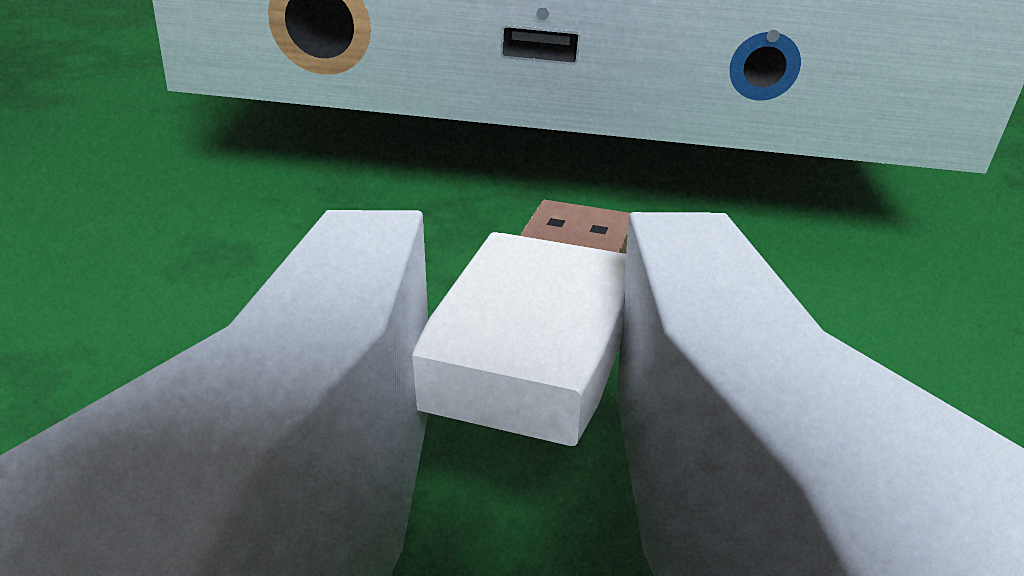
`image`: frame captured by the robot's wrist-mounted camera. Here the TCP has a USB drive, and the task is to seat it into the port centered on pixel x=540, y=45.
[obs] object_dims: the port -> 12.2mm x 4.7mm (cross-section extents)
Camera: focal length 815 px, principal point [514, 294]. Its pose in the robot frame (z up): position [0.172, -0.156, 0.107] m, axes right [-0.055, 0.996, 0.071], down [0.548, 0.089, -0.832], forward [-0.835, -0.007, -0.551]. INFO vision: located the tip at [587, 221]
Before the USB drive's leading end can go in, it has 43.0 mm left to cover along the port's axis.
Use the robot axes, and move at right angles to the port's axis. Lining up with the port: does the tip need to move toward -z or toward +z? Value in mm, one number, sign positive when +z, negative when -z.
8.9
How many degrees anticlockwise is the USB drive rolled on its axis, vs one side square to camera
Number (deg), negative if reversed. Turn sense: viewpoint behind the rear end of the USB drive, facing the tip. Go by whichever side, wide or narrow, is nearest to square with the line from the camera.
21.3
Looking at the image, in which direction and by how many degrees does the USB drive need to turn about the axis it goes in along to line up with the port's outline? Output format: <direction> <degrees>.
clockwise 3.4
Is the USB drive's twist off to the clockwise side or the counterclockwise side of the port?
counterclockwise
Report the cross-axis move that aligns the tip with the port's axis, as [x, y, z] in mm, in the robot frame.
[-0.3, -9.6, 8.9]
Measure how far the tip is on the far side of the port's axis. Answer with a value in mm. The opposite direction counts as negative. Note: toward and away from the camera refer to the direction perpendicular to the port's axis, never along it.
8.9
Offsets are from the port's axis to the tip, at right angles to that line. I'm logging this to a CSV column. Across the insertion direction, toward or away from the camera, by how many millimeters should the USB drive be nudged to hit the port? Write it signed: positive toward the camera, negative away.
8.9
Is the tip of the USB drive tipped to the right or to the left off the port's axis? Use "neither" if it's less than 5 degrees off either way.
right
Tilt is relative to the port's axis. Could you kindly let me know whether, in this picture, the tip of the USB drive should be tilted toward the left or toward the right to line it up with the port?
The tip should be tilted toward the left.
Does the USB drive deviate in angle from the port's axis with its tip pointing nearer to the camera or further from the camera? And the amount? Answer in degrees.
nearer, 1.0 degrees
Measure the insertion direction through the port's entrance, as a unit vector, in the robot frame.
[-1.00, 0.03, 0.00]
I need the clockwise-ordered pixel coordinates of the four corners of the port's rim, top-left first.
[504, 27], [578, 34], [575, 62], [502, 55]
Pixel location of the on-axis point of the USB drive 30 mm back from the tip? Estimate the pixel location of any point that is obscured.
[513, 359]
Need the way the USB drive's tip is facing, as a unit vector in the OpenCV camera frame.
[0.31, -0.52, 0.80]
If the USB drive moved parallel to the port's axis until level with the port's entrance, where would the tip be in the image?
[591, 102]
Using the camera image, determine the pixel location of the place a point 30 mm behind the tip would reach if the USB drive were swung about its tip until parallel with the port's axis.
[583, 368]
